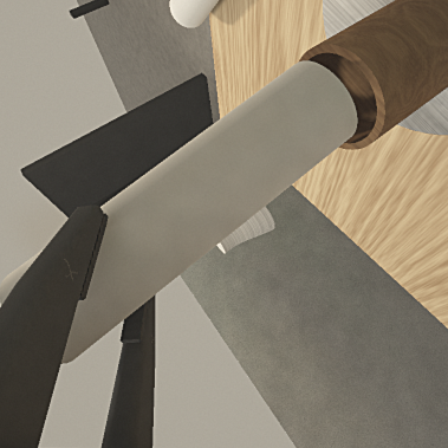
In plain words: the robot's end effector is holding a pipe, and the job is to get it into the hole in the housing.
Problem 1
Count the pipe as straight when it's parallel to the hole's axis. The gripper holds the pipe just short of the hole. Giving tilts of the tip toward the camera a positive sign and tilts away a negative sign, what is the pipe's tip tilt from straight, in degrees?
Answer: +7°

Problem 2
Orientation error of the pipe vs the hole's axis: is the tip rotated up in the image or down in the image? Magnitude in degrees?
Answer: Up, 4°

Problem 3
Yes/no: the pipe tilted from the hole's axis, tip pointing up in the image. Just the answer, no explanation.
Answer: Yes

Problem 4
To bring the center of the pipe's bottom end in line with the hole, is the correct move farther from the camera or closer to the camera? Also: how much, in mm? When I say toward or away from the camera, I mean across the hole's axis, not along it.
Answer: 0 mm

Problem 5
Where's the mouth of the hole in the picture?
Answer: [333, 101]

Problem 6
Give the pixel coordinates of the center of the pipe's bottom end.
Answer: [319, 103]

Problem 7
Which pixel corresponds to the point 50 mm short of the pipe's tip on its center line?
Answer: [216, 182]

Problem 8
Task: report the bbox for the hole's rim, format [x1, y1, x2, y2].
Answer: [299, 53, 377, 143]

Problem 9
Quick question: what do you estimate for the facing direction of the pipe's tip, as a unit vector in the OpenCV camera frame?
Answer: [0.78, -0.61, 0.13]

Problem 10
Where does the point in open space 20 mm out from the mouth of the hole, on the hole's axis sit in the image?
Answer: [295, 126]

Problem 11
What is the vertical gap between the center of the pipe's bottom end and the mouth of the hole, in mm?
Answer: 5 mm

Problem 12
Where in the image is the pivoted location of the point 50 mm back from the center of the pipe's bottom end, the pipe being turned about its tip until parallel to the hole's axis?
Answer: [213, 171]

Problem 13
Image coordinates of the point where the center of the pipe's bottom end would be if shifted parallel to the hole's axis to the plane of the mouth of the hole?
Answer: [329, 96]

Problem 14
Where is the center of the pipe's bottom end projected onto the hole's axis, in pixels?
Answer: [323, 107]

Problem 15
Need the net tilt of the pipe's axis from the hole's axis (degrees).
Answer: 8°
